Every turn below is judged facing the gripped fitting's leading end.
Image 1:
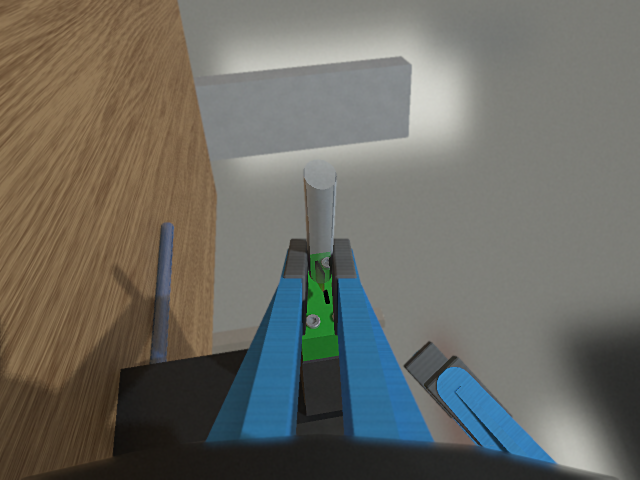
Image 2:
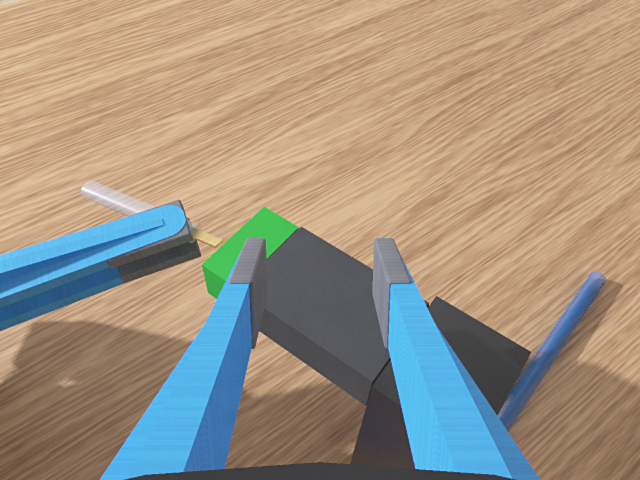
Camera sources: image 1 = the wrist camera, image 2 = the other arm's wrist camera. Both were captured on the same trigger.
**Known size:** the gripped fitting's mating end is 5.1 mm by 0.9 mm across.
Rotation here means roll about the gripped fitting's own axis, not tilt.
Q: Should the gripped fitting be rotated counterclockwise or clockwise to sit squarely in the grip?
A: counterclockwise
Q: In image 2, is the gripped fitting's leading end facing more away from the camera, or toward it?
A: toward
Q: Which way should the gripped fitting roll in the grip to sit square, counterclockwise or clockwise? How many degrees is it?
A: counterclockwise, 27.1 degrees
